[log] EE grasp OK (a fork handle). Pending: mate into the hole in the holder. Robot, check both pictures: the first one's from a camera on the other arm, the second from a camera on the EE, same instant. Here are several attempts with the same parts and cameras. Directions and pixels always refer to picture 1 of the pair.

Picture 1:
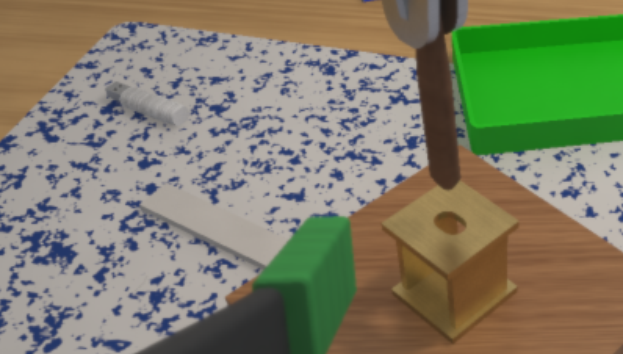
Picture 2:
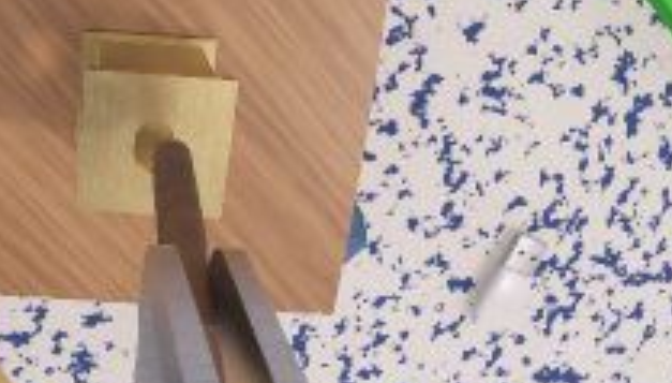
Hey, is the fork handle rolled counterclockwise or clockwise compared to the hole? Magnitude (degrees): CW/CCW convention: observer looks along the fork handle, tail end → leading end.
counterclockwise, 0.1°
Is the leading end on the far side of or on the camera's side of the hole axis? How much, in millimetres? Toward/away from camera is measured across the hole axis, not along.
far side, 3.7 mm
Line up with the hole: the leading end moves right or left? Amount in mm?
right, 0.4 mm
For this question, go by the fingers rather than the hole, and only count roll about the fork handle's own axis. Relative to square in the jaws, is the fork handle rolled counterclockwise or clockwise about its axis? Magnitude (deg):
0.0°
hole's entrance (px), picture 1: [450, 222]
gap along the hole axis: 14.8 mm

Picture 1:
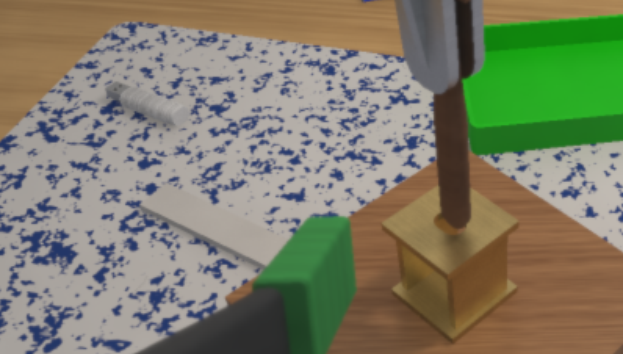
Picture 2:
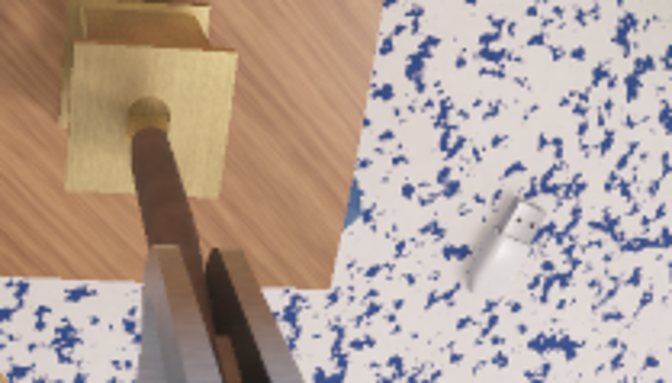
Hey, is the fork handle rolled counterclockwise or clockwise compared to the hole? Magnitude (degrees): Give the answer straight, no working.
0.0°
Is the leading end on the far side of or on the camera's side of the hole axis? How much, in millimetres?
camera's side, 2.6 mm
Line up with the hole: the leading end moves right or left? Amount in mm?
left, 2.1 mm
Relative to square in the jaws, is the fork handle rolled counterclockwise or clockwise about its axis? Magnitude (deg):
0.0°
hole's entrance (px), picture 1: [450, 222]
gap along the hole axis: 2.6 mm

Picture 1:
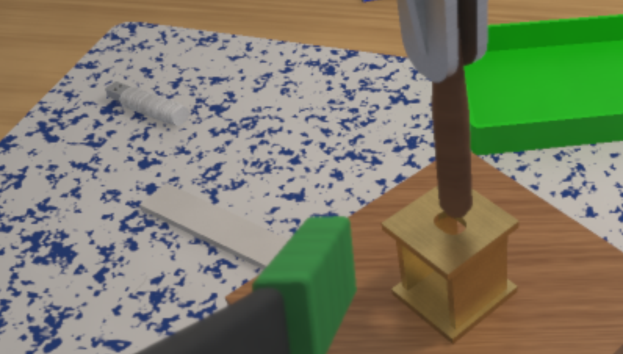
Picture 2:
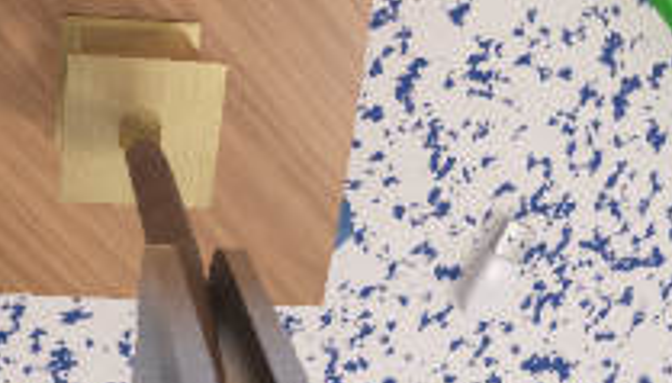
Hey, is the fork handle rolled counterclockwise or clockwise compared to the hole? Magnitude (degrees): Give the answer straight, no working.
counterclockwise, 32.0°
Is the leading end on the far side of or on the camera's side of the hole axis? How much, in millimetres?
camera's side, 1.4 mm
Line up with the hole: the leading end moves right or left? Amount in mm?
left, 2.3 mm
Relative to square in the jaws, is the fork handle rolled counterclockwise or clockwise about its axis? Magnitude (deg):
counterclockwise, 32.0°
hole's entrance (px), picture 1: [450, 222]
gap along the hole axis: 6.3 mm

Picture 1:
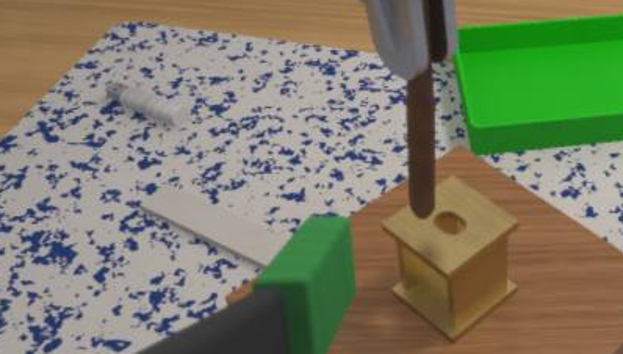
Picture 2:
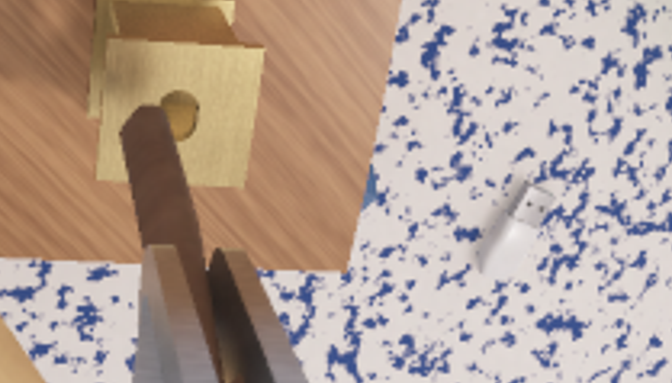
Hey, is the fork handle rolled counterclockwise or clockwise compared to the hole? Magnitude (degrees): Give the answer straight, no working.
clockwise, 32.0°
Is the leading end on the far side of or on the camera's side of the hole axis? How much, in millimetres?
camera's side, 3.4 mm
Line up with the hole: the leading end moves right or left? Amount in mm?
right, 8.9 mm
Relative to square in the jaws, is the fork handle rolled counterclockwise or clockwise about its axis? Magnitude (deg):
clockwise, 32.0°
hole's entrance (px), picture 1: [450, 222]
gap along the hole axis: 9.7 mm
